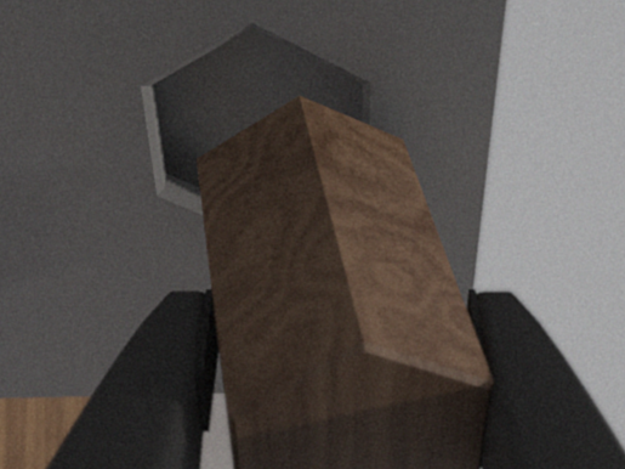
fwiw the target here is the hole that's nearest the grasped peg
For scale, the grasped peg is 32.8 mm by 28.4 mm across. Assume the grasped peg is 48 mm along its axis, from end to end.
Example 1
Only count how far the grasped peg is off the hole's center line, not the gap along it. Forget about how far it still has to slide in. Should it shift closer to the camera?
Yes

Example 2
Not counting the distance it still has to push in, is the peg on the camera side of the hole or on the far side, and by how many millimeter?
On the far side, 4 mm.

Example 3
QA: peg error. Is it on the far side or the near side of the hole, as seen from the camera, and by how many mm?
Far side, 4 mm

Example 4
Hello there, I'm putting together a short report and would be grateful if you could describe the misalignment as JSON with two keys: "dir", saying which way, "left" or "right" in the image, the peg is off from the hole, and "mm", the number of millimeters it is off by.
{"dir": "right", "mm": 6}

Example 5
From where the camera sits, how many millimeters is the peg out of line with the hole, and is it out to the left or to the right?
6 mm, to the right

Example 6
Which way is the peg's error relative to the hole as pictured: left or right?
Right

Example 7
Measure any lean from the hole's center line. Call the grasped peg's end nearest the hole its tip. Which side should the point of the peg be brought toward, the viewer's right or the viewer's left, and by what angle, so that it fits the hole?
The viewer's right, 8°
